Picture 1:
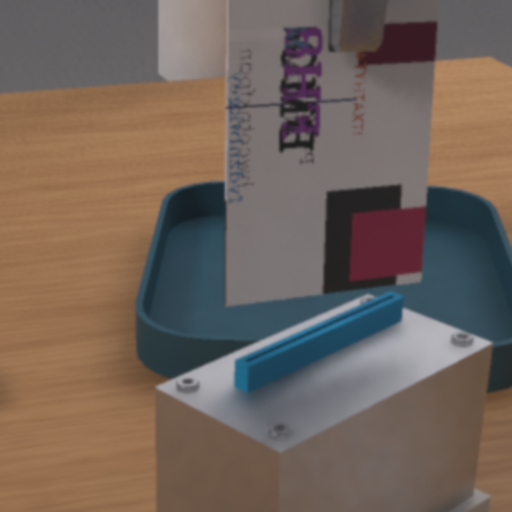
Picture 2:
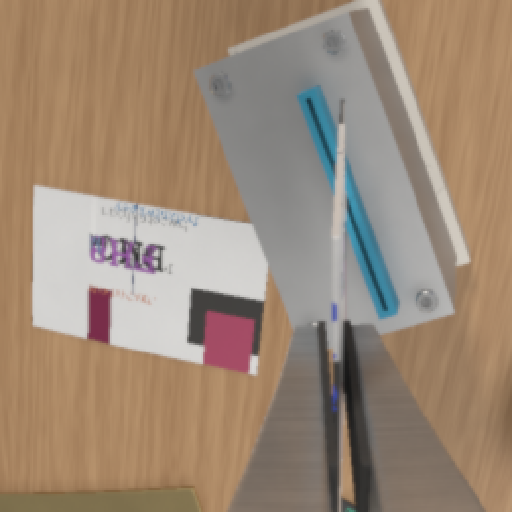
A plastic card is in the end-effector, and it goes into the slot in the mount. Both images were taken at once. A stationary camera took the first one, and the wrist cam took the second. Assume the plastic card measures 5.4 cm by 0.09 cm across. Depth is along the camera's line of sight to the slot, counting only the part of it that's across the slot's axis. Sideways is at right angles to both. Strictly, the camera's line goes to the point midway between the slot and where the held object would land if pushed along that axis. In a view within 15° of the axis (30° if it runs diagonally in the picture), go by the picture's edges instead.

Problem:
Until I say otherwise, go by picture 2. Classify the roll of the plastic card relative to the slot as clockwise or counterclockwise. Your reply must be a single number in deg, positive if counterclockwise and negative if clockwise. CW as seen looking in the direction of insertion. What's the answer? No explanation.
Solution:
-20
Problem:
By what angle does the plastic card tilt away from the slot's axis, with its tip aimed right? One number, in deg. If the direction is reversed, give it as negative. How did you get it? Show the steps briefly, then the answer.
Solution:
Tip at x=343, y=218
50 mm back along its center line: x=340, y=315
If it were straight, that would be at x=301, y=299
The difference has a component of 42.3 px right
At about 6.02 px/mm, that's 42.3 / 6.02 = 7.0 mm
Its rear end leans asin(7.0 / 50) = 8° that way, so its tip points left
Answer: -8
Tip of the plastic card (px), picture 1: x=325, y=293
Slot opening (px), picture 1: x=323, y=326
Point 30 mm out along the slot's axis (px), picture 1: x=329, y=212
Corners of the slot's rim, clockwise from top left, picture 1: x=247, y=358, x=388, y=296, x=392, y=297, x=251, y=360
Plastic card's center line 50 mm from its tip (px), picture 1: x=333, y=85
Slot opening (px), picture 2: x=348, y=207
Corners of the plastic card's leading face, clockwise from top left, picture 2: x=340, y=105, x=344, y=105, x=345, y=321, x=341, y=321
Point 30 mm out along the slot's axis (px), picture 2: x=328, y=246
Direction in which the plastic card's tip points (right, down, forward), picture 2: [0.08, -0.24, 0.97]
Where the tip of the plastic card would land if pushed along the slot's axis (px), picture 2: x=348, y=207
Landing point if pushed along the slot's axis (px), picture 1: x=323, y=326
